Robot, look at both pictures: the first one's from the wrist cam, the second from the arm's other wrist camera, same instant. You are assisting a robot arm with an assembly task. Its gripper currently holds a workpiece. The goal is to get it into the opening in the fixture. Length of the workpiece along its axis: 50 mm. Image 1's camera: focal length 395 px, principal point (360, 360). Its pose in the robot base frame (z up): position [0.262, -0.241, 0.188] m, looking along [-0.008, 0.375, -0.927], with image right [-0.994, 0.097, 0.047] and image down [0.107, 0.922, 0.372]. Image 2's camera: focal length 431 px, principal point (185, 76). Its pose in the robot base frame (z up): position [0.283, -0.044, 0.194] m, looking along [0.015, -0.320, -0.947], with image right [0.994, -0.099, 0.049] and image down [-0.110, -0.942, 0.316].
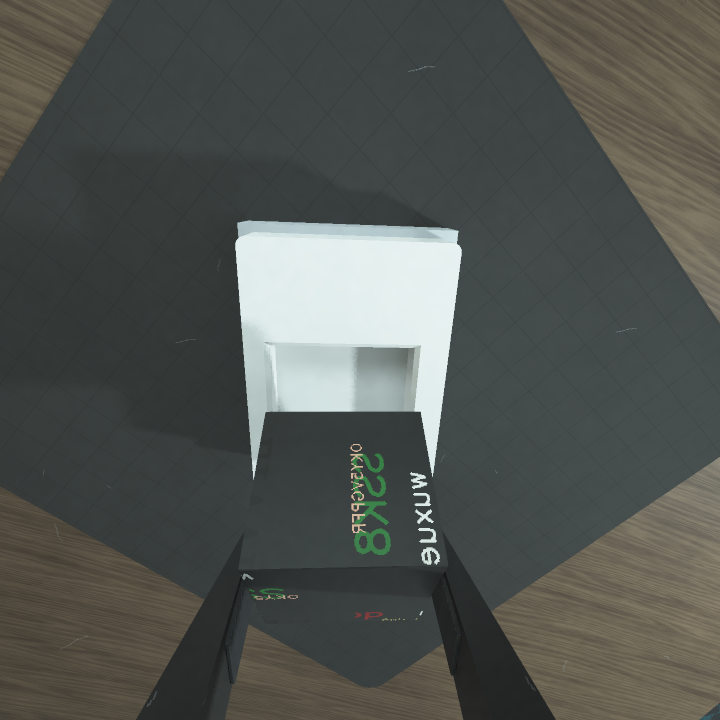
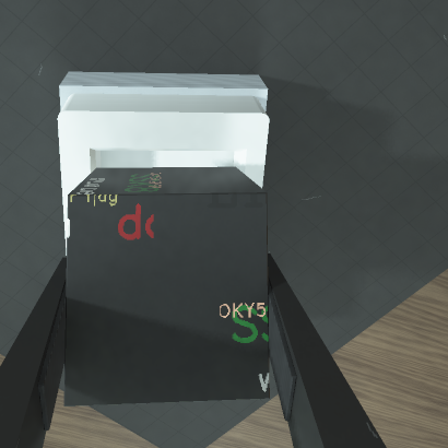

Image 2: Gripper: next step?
Tilt the workpiece's tail end 22° away from the viewer, pivoting on its leading end. Move the workpiece 5.7 mm away from the viewer. Then push it straight in.
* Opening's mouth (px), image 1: (341, 412)
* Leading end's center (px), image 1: (343, 453)
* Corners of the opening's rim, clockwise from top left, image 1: (268, 346), (415, 349), (404, 469), (275, 469)
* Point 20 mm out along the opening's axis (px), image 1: (341, 438)
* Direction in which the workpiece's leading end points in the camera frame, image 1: [-0.03, -0.70, 0.72]
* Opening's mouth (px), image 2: (167, 215)
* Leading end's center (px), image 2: (166, 238)
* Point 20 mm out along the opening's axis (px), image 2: (167, 247)
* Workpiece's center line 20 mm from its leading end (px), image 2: (167, 257)
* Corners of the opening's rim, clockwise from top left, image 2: (94, 152), (241, 153), (231, 270), (99, 271)
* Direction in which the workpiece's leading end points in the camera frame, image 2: [-0.05, 0.07, 1.00]
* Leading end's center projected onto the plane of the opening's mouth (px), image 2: (166, 203)
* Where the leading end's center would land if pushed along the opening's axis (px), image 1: (342, 424)
